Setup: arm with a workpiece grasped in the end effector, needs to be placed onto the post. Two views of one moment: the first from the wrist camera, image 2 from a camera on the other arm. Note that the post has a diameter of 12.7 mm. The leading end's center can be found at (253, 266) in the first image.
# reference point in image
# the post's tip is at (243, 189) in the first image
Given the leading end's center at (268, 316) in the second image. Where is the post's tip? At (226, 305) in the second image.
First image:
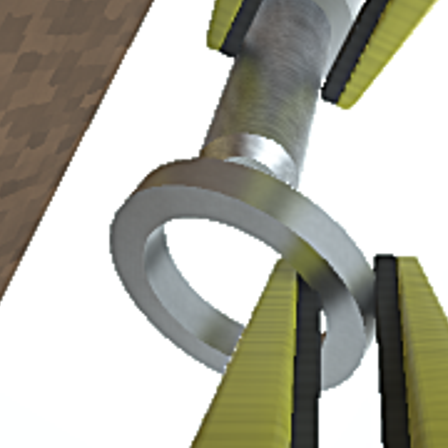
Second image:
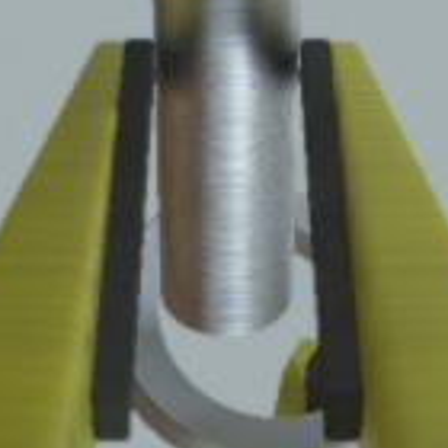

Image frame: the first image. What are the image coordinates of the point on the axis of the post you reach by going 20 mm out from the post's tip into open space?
(215, 284)
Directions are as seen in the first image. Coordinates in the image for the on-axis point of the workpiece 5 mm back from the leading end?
(232, 295)
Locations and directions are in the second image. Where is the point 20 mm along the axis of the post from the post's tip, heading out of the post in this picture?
(225, 437)
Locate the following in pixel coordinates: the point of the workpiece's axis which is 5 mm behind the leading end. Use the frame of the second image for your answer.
(256, 335)
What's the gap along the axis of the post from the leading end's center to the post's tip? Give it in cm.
0.65 cm
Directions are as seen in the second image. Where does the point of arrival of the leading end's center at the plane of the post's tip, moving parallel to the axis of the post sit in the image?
(269, 271)
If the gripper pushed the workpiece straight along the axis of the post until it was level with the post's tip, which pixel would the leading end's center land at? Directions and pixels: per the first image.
(260, 236)
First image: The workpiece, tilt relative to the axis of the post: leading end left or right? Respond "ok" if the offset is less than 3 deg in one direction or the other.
right
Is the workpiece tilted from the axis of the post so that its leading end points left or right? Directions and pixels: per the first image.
right
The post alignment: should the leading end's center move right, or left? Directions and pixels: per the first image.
left
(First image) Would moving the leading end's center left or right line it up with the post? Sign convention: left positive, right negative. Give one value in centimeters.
0.34
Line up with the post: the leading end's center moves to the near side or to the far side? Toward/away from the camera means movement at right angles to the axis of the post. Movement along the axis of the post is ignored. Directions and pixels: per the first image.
near side
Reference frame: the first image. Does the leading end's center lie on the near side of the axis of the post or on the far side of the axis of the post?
far side
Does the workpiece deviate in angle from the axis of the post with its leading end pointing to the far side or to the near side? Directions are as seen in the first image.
near side
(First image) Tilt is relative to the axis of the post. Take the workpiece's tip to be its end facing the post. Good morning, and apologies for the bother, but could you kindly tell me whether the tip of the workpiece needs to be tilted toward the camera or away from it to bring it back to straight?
Away
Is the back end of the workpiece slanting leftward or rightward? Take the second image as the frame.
It slants leftward.
